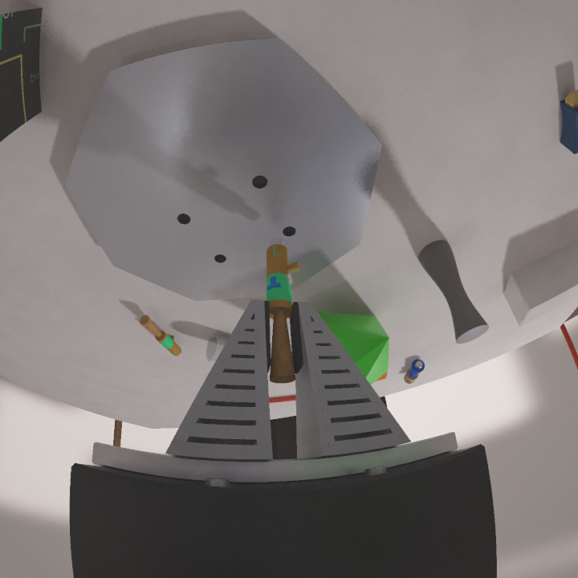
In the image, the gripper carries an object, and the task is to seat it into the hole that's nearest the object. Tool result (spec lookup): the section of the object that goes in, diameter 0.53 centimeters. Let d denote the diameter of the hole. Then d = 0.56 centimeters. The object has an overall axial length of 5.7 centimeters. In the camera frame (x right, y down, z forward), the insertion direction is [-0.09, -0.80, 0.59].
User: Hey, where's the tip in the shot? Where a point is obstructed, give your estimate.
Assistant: (276, 241)
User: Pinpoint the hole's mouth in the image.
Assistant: (289, 231)
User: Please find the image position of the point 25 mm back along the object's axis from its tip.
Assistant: (278, 290)
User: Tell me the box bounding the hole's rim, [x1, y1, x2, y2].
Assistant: [282, 226, 295, 236]
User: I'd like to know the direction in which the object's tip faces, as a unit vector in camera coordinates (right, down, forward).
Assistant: [-0.06, -0.80, 0.60]
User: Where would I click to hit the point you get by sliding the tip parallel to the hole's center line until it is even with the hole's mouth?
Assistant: (275, 229)
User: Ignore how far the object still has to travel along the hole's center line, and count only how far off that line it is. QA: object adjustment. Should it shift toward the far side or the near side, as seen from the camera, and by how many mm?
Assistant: Far side, 1.8 mm
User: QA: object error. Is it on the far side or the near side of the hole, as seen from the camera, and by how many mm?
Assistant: Near side, 1.8 mm
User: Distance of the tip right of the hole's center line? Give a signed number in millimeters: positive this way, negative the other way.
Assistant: -5.8
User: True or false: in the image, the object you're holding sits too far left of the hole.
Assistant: True
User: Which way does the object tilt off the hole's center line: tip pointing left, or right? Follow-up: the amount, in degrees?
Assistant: 2° right
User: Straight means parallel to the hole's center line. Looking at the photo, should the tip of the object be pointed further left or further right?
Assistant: It should be pointed further left.
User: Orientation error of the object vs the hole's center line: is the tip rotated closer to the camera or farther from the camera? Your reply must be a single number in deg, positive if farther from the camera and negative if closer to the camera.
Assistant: 0
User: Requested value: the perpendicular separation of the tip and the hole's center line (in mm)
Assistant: 6.0
